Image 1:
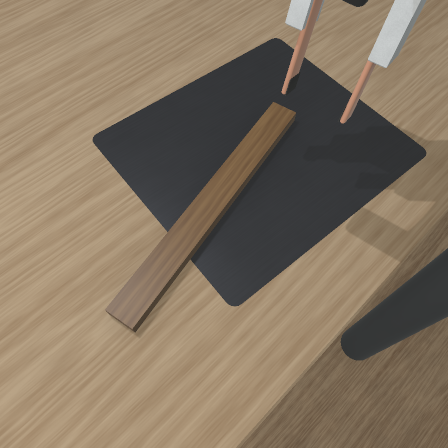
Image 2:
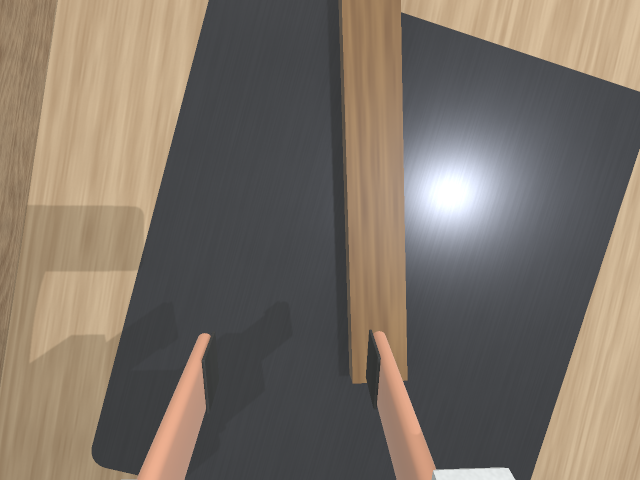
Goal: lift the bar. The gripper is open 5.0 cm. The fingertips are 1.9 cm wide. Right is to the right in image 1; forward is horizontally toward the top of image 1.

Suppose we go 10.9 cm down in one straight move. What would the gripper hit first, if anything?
The bar
